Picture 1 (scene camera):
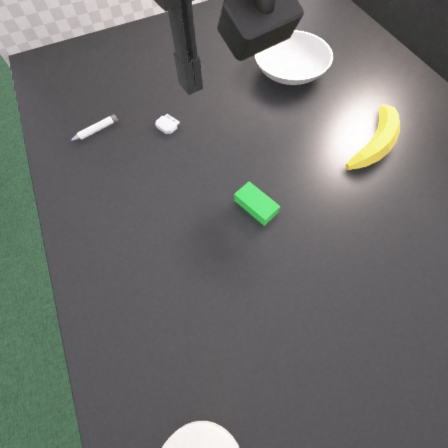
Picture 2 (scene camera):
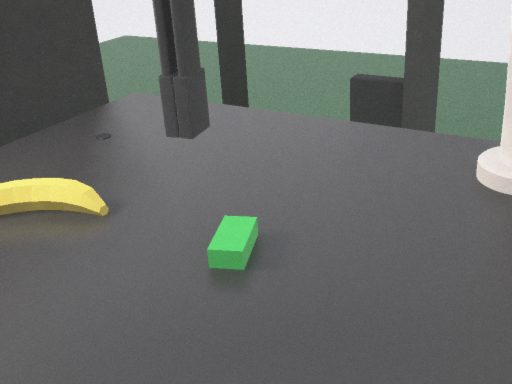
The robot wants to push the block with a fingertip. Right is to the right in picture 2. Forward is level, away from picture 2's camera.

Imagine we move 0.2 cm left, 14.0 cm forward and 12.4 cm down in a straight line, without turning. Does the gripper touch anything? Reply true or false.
false
